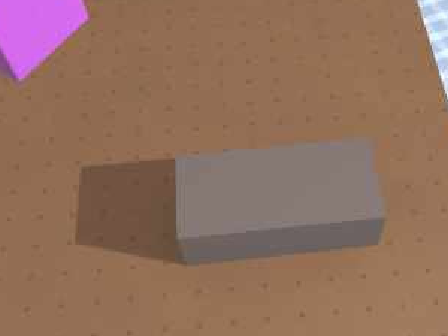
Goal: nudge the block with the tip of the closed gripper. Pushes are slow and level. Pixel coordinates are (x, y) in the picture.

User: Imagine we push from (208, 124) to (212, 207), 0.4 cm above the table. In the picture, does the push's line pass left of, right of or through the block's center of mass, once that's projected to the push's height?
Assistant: Left of it

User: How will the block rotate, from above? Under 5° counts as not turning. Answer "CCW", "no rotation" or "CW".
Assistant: CCW
